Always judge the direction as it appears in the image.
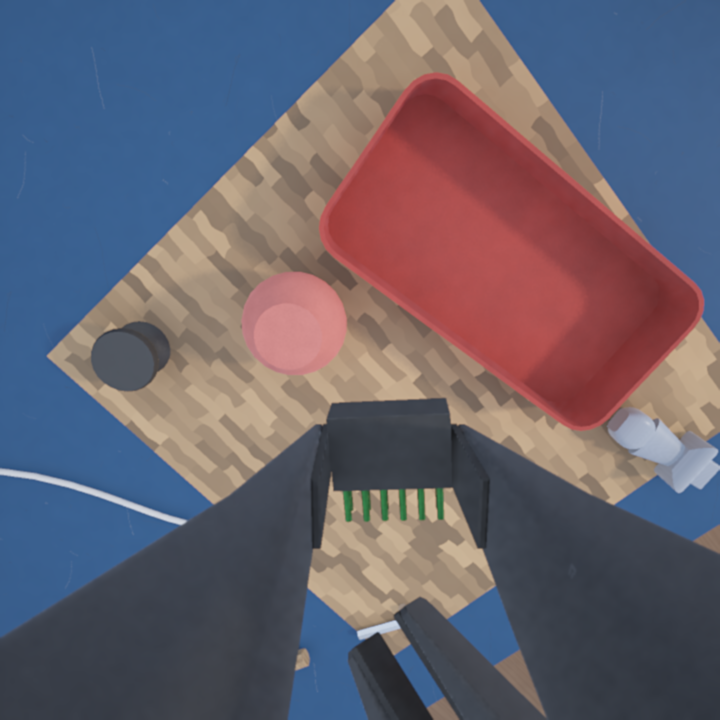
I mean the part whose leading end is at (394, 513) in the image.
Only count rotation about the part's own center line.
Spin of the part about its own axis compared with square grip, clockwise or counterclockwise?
Clockwise
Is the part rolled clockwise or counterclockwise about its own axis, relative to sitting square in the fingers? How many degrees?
3.8° clockwise
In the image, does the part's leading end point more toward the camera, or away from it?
Away
